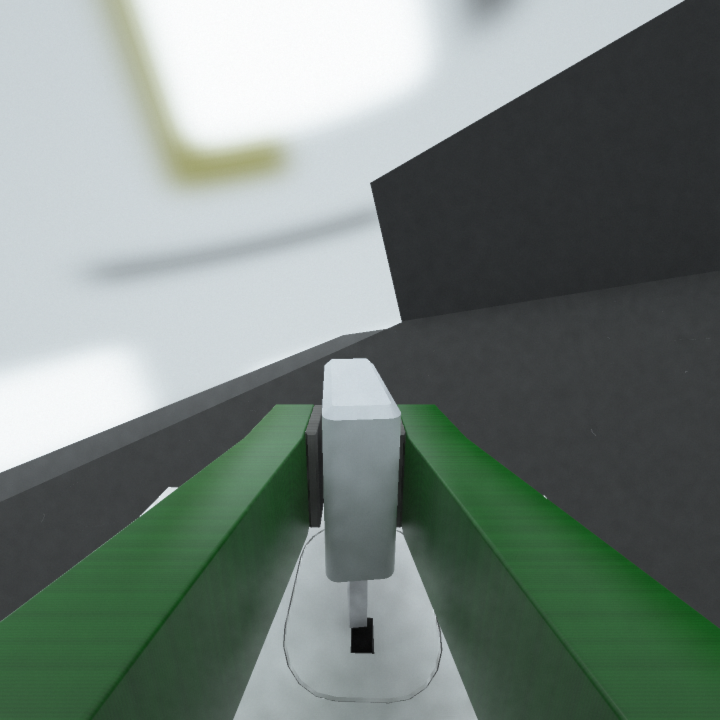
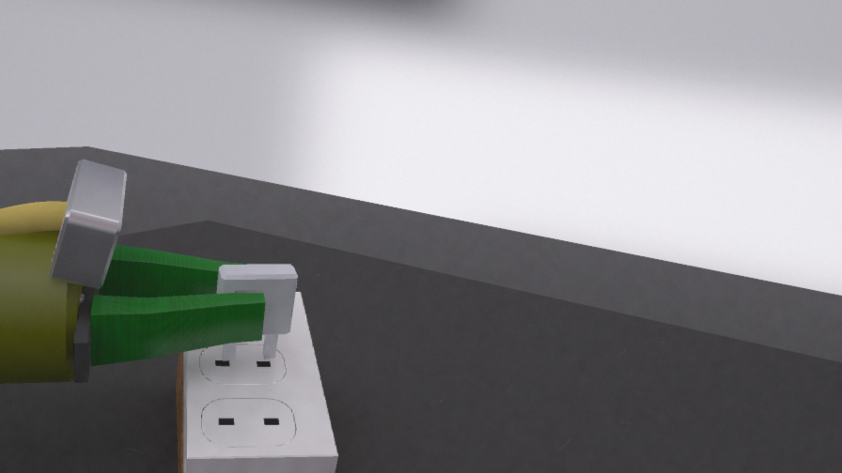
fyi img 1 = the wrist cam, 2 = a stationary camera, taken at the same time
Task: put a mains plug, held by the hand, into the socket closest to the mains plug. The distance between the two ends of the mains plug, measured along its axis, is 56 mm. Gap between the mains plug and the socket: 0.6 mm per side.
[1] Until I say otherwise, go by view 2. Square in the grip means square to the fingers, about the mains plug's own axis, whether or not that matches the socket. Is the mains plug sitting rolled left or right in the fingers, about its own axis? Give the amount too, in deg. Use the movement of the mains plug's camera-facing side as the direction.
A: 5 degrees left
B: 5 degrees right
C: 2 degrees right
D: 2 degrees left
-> B
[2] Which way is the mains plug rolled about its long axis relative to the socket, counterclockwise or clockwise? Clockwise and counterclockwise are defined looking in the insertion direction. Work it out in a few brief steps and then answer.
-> Across its tip, its midline runs from [222, 359] to [274, 356]
Matched to the socket, that would run from [222, 357] to [274, 358]
So it's rolled about 6° counterclockwise
Answer: counterclockwise
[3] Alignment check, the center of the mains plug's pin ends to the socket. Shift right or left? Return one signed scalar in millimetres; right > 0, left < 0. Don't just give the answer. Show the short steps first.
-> Tip at [248, 358], socket at [243, 363]
Gap along the axis ≈ 2.1 mm
Pushed straight in, it lands at [248, 361]
Its miss has a component of 4.7 px right
Scale that way ≈ 1.87 px/mm
Offset = 4.7 / 1.87 = 2.5 mm
Answer: -2.5
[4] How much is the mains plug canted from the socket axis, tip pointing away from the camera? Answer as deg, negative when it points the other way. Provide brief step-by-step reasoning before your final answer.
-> If it were straight, the mains plug would be seen about 54° from end-on
It's seen about 55° from end-on
Its back end leans 55 - 54 = 1° away from the camera, so its tip points towards the camera
Answer: -1
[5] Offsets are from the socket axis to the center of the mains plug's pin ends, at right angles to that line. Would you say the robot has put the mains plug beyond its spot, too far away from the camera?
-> Yes
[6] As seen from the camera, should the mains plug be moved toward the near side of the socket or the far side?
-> near
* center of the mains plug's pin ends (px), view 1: [353, 572]
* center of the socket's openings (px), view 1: [362, 588]
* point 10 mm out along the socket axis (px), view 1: [362, 557]
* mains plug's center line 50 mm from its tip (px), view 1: [354, 400]
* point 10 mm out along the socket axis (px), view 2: [245, 348]
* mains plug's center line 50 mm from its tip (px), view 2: [257, 279]
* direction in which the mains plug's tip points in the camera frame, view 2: [-0.19, 0.88, 0.43]
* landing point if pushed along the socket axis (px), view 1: [353, 578]
